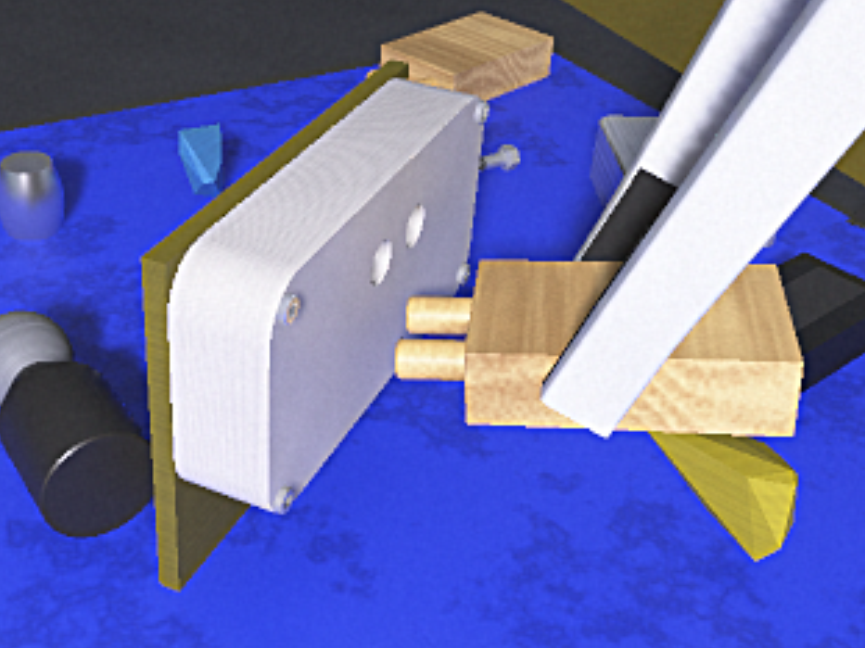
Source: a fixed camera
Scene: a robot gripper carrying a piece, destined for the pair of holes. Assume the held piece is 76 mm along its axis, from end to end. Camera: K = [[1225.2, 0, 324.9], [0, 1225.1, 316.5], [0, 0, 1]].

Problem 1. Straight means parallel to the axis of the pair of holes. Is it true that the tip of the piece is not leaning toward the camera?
No
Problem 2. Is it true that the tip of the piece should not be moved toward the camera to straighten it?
Yes
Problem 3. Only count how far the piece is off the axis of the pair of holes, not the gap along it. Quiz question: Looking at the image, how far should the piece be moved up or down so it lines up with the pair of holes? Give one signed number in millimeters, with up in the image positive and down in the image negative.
+18 mm
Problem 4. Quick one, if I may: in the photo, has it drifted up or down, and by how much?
Down, 18 mm
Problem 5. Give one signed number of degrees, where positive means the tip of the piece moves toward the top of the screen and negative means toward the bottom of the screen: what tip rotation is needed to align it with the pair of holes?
15
